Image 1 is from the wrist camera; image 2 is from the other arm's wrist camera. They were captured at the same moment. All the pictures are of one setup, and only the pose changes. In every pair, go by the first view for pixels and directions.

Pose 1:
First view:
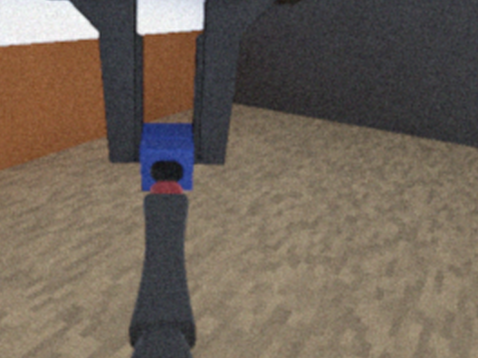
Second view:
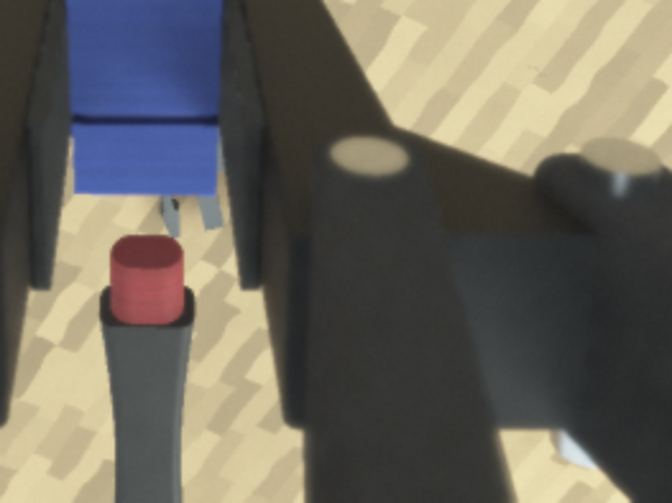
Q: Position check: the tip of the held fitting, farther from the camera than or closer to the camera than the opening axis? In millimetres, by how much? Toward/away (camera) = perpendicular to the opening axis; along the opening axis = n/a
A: 0.0 mm

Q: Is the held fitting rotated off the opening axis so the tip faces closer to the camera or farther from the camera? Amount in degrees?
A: 0 degrees

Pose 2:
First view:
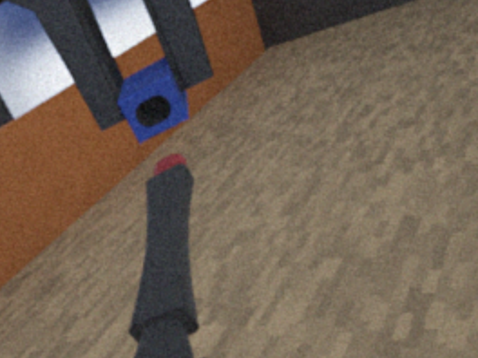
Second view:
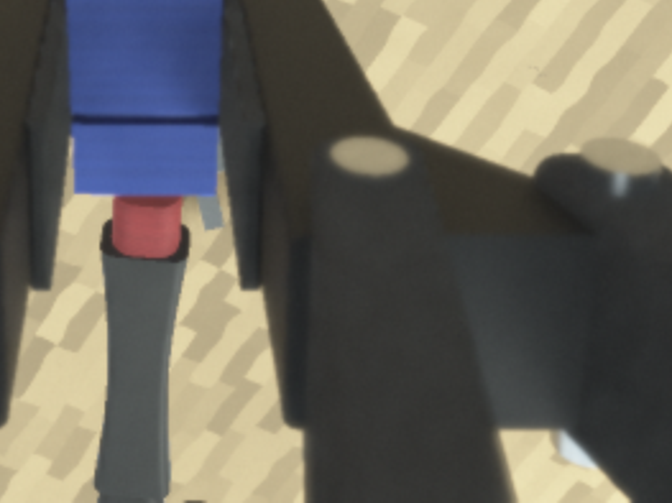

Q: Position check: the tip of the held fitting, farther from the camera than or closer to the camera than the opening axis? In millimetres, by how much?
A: farther, 8.2 mm

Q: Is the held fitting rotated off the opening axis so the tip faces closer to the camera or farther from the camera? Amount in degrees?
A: closer, 4 degrees

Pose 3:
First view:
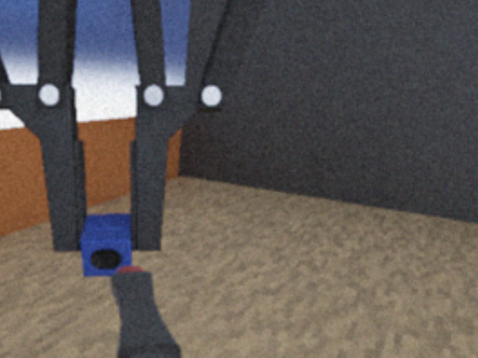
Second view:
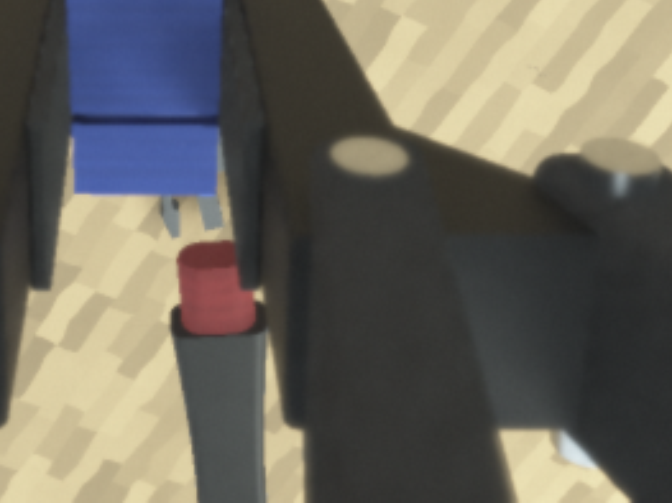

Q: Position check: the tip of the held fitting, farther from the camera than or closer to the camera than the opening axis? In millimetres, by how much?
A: closer, 1.5 mm

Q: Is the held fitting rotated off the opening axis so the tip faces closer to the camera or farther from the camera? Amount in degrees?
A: farther, 11 degrees

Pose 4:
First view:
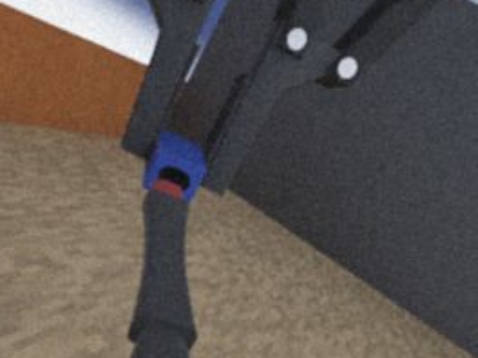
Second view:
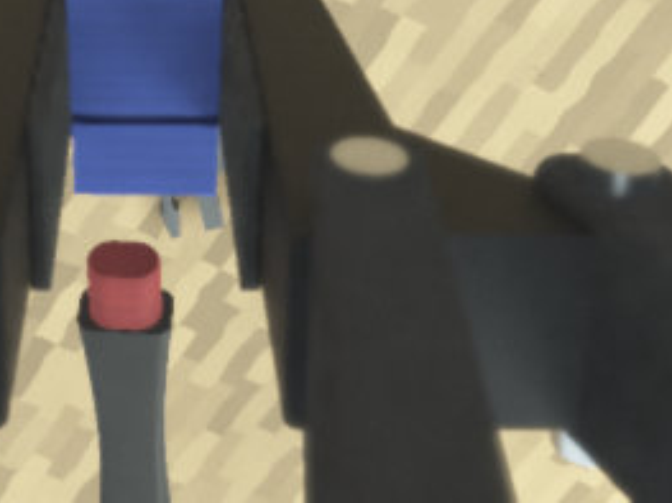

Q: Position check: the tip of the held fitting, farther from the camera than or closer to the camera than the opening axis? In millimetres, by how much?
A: closer, 1.6 mm

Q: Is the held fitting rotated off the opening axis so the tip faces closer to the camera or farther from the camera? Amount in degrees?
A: closer, 4 degrees

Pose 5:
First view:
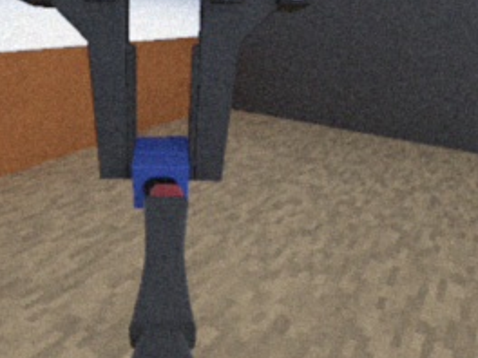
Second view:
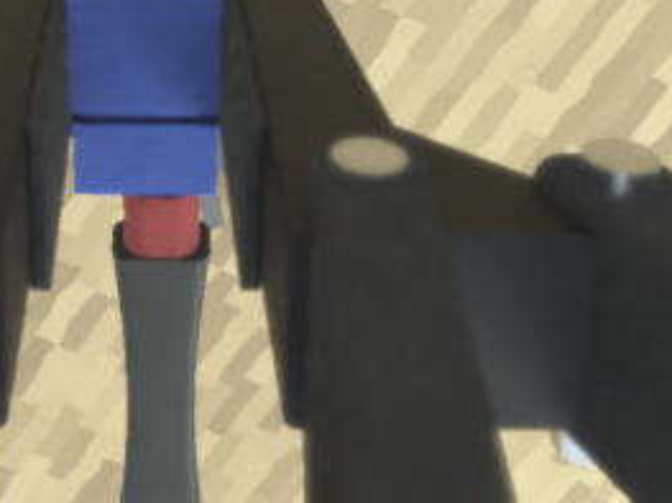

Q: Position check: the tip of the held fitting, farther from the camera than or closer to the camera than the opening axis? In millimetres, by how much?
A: 0.0 mm

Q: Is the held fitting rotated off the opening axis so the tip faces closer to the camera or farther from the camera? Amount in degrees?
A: 0 degrees

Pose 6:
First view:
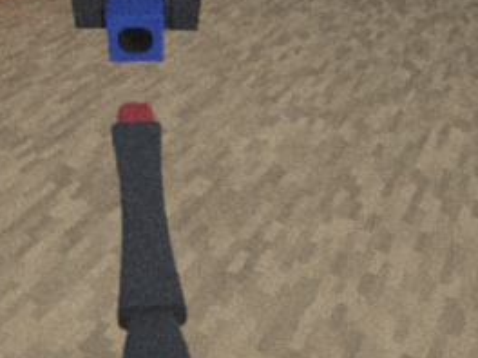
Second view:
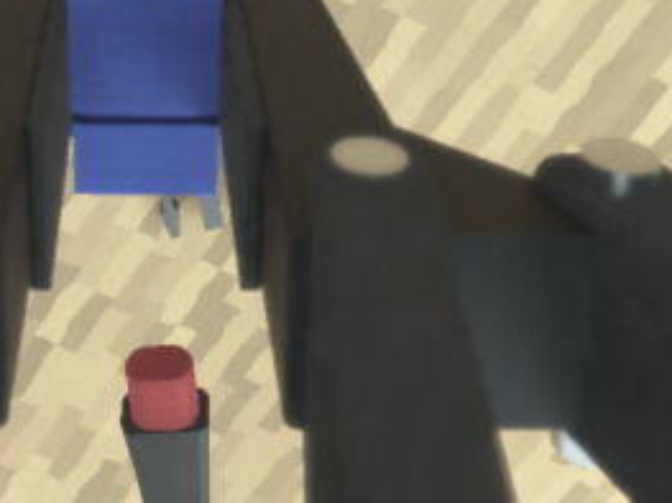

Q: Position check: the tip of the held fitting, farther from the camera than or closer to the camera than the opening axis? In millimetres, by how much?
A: farther, 0.6 mm

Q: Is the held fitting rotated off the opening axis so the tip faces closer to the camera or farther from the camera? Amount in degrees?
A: farther, 1 degree
